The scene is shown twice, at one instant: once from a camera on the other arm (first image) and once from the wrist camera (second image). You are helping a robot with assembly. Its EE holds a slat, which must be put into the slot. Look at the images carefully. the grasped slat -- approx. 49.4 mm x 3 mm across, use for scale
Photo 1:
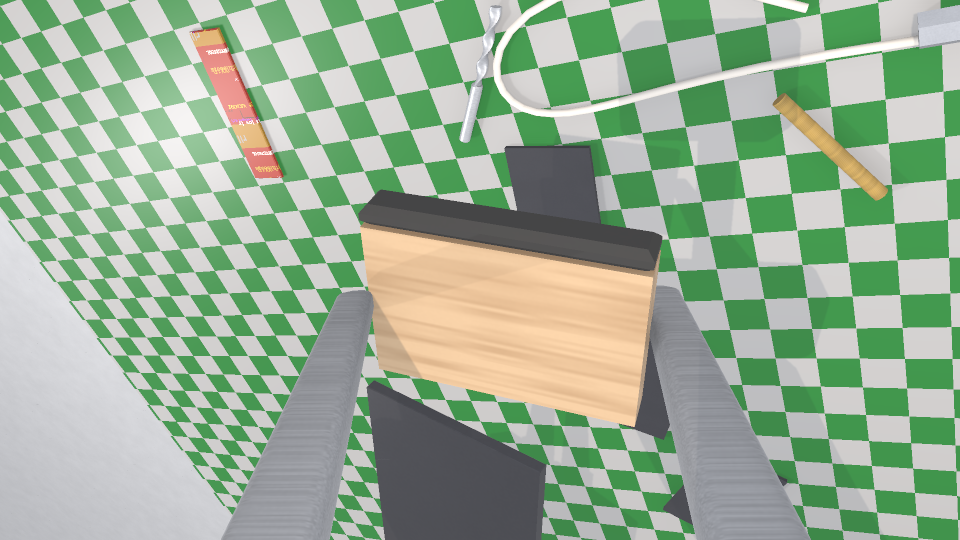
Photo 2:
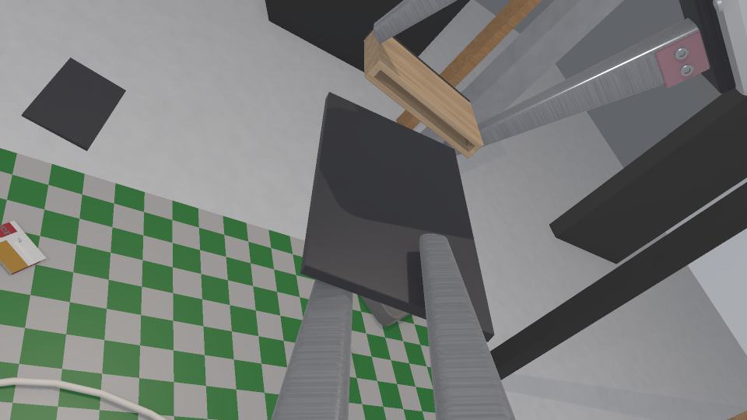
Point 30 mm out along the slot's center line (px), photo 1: [507, 478]
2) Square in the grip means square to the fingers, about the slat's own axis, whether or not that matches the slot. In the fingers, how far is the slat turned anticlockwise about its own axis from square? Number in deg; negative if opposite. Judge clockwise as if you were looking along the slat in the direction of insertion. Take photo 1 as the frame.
-29
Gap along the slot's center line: 21.0 mm
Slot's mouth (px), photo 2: [426, 112]
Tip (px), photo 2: [391, 124]
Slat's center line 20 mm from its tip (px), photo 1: [453, 478]
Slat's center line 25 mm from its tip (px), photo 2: [393, 161]
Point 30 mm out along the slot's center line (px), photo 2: [434, 153]
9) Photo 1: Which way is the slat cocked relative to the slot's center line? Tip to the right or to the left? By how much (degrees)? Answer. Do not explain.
1° right
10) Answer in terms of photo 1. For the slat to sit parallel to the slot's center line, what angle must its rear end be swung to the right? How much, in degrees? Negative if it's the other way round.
1
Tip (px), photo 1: [451, 423]
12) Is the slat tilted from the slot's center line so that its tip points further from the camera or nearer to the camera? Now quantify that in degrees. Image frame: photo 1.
0°
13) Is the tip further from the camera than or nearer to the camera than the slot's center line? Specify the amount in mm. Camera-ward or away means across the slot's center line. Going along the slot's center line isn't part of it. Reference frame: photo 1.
9.4 mm further
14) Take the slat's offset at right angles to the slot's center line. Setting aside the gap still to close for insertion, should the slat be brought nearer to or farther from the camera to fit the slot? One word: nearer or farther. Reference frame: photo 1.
nearer
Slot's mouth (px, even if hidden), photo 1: [507, 383]
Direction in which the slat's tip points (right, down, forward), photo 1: [0.00, -0.81, -0.58]
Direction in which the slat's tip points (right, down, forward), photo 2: [0.00, -0.58, 0.81]
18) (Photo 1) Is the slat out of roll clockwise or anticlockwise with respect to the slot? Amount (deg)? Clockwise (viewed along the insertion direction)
14° anticlockwise
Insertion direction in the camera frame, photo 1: [-0.03, -0.82, -0.58]
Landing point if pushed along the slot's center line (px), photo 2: [389, 97]
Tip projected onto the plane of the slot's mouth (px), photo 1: [447, 356]
